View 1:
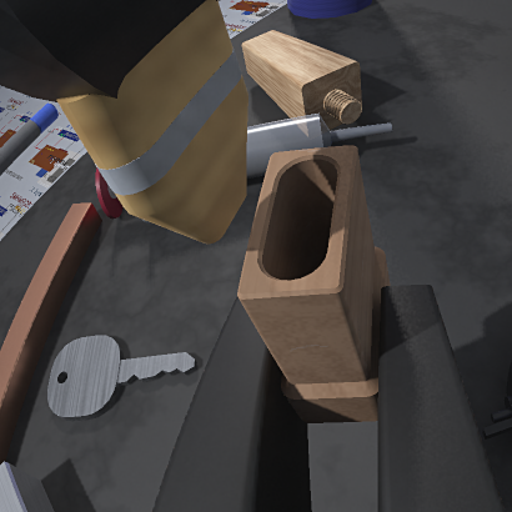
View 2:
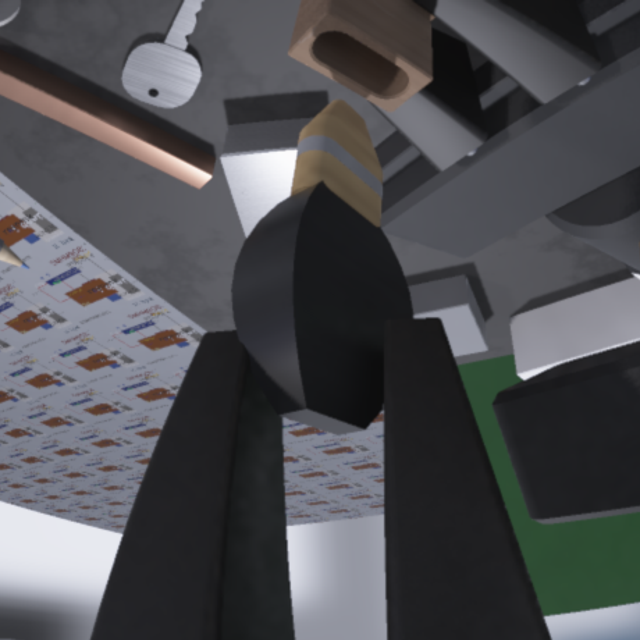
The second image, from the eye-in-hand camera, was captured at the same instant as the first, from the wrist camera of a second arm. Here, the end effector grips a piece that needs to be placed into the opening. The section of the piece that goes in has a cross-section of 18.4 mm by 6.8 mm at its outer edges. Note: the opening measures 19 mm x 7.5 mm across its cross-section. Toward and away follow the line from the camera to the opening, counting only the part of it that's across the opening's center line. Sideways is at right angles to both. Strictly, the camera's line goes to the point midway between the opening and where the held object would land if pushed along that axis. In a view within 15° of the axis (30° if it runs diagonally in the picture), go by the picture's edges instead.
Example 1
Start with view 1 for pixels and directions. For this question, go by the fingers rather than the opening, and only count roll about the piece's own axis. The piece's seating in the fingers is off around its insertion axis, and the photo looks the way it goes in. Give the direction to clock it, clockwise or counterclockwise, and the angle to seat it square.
clockwise, 29°

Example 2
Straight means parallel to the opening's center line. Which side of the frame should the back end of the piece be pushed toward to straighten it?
Right

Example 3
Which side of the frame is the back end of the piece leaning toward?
Left

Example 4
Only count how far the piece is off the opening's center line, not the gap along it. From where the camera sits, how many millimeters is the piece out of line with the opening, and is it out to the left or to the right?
8.2 mm, to the left

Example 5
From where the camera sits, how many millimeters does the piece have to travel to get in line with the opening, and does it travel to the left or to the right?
8.2 mm, to the right

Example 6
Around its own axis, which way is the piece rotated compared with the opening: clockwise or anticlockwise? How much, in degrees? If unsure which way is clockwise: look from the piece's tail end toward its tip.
clockwise, 16°

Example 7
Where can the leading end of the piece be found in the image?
(223, 215)

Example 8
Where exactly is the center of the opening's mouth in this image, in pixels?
(300, 210)

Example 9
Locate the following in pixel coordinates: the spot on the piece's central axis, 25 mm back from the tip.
(129, 12)

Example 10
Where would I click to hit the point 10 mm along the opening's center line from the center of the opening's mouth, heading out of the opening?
(280, 144)

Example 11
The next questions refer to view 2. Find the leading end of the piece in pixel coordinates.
(347, 113)

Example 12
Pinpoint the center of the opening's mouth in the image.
(361, 66)

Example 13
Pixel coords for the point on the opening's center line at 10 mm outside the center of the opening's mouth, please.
(357, 104)

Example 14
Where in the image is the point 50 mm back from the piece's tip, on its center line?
(324, 384)

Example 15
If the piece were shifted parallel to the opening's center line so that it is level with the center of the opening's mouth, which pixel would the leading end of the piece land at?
(349, 99)

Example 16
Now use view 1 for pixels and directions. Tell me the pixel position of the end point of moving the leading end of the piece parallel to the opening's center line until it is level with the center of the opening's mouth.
(234, 237)

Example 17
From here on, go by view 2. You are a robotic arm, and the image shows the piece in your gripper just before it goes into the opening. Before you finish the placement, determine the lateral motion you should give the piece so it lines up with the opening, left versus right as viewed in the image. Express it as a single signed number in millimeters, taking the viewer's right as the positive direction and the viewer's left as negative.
+1.5 mm

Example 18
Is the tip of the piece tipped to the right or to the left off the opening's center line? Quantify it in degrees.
right, 1°
